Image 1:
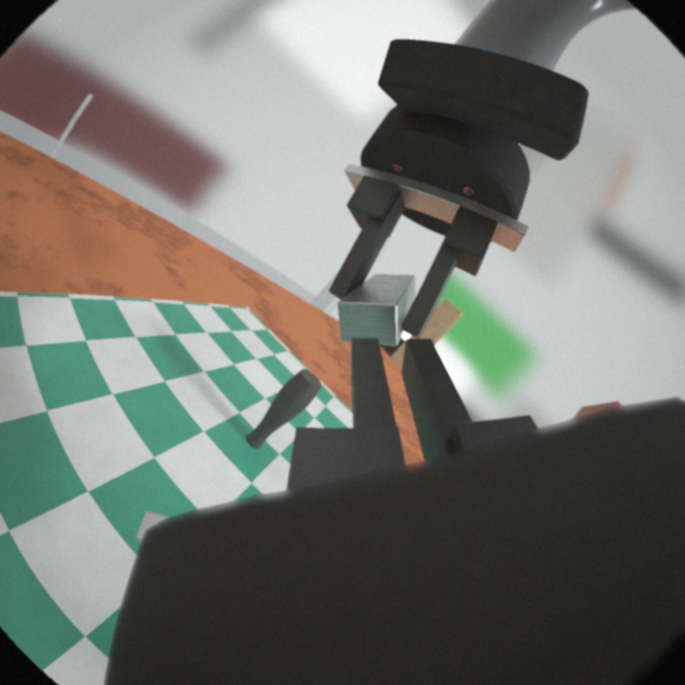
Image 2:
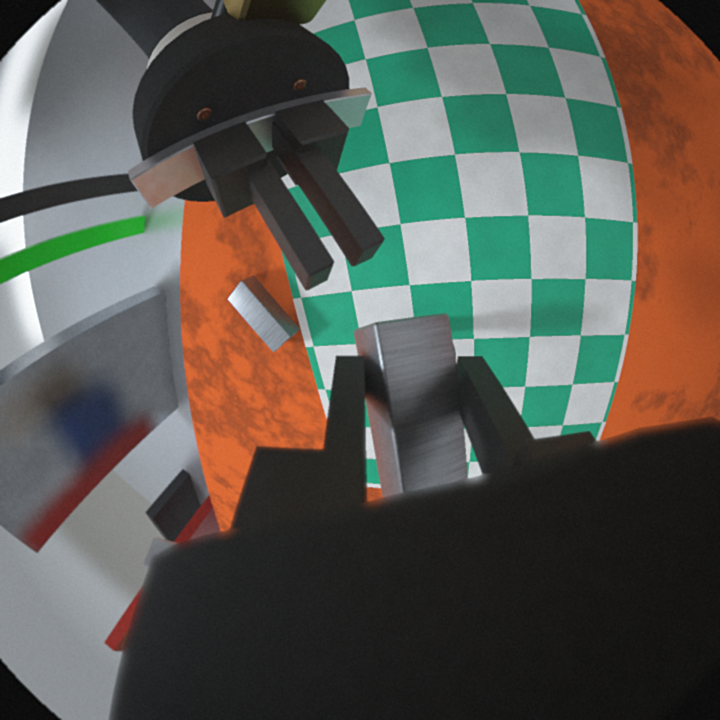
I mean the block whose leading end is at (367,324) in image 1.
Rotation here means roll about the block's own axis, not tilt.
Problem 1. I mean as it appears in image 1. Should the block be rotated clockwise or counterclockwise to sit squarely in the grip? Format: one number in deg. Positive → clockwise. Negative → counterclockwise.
21
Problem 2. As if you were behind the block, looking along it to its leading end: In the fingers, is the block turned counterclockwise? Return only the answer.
no
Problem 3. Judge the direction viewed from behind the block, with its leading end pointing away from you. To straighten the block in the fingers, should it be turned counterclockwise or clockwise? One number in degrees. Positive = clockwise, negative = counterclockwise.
-21
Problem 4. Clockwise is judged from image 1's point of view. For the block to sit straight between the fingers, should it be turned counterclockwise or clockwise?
clockwise
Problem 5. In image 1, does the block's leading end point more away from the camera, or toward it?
toward
